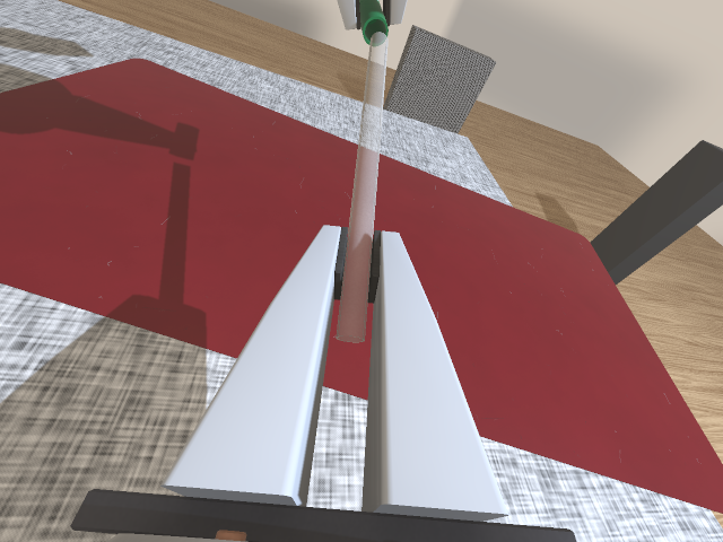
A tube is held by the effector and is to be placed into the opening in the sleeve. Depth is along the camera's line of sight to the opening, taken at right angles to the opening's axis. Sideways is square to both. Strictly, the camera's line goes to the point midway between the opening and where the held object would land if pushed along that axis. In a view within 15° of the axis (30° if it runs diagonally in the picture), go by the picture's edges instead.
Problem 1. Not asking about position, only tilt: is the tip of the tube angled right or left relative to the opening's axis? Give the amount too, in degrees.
Right, 13°

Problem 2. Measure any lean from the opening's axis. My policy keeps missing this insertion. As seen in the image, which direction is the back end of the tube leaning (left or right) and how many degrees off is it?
Left, 13 degrees

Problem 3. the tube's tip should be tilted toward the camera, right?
no

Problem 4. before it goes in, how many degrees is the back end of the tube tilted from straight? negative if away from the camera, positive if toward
-6°

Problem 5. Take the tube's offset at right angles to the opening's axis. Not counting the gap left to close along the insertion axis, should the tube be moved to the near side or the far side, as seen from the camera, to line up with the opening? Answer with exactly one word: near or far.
near

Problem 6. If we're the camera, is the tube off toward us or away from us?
away from us
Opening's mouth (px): (375, 31)
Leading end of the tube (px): (379, 41)
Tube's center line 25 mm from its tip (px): (376, 71)
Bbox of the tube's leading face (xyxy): [370, 31, 388, 50]
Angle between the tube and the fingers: 17°
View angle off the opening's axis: 20°
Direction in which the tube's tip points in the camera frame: [0.08, -0.91, 0.41]
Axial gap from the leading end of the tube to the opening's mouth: 10.0 mm
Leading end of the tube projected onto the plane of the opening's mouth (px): (377, 34)
